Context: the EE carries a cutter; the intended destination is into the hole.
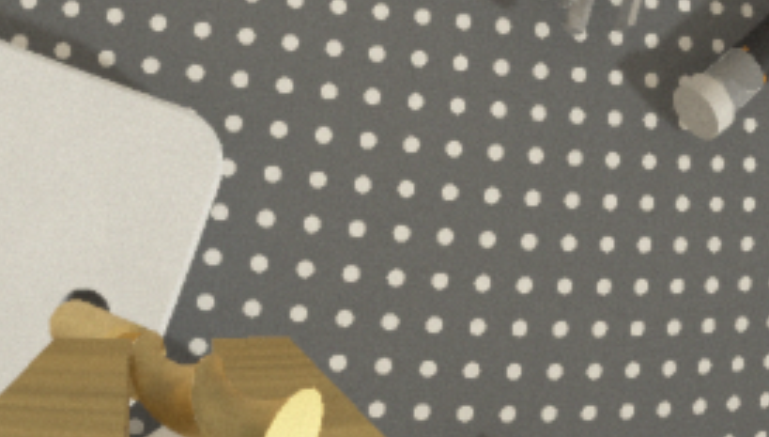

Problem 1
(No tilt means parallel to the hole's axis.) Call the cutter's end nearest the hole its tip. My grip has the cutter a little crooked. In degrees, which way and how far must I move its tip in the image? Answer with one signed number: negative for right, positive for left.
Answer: -15.8°

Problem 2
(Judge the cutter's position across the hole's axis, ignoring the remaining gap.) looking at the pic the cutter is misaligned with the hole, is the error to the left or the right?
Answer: to the right
